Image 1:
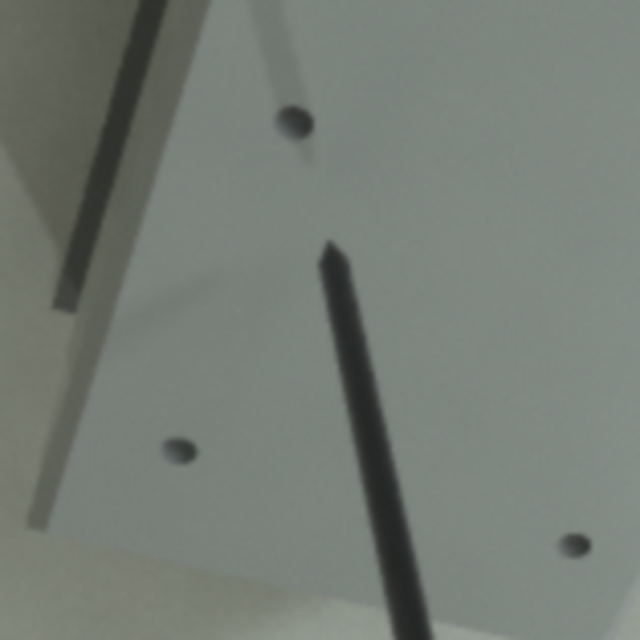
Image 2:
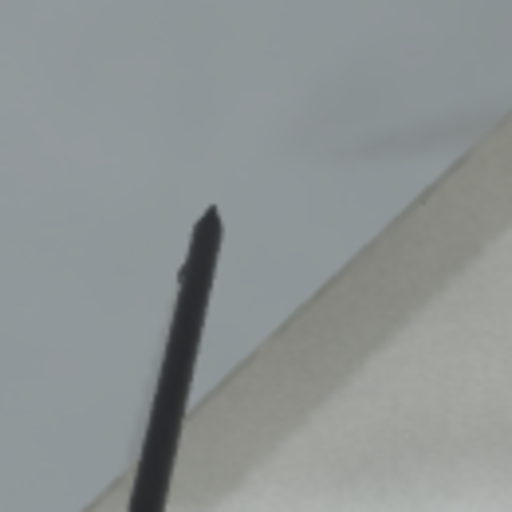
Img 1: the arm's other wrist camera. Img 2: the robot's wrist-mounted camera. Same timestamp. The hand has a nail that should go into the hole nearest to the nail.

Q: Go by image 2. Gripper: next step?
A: Tilt the nail's rear end 12° right, pivoting on its leading end. Move the nail 2.0 mm left and 6.8 mm farther from the camera. Then guide it straight in.
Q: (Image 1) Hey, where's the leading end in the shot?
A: [328, 242]
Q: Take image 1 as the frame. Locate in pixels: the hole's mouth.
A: [294, 123]
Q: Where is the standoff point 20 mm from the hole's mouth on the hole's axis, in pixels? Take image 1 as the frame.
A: [267, 334]
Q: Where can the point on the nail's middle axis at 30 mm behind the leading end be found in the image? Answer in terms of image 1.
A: [391, 535]
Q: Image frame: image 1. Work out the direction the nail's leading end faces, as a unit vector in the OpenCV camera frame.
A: [-0.19, -0.47, 0.86]
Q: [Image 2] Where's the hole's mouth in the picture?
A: [195, 276]
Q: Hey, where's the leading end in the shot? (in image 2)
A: [213, 206]
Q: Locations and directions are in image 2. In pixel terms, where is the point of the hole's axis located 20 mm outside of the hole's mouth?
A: [224, 453]
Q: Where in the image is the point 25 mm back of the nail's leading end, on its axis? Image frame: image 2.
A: [159, 451]
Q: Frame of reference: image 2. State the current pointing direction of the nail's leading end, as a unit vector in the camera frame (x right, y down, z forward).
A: [0.20, -0.54, 0.81]
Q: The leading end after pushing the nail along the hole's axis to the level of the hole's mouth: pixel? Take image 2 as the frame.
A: [209, 183]
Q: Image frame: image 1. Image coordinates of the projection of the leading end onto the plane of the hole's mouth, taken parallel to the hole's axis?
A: [331, 212]
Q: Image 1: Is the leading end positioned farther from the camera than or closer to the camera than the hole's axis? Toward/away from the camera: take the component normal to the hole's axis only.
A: farther
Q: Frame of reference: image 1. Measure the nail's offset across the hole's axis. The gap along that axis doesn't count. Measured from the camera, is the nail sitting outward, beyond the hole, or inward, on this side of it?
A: Outward
